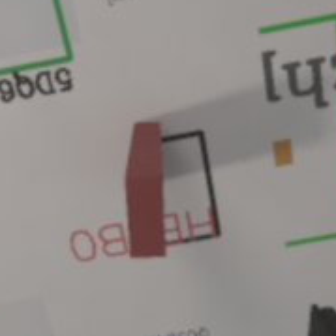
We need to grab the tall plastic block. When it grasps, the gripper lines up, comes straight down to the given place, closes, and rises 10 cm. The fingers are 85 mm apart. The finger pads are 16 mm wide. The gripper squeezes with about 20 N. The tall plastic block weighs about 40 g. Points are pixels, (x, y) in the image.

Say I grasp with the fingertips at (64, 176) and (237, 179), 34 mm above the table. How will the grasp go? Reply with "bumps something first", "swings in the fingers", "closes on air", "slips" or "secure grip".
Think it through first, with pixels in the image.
Way in: clear.
The fingers overlap it by 57 mm from their tips.
Width at the pads: 14 mm
Once gripped, the pads press on it head-on.
Weight: about 40 g
Center of mass: (147, 179), 3 mm horizontally from the middle of where it's gripped
The pads can hold that.
Answer: secure grip
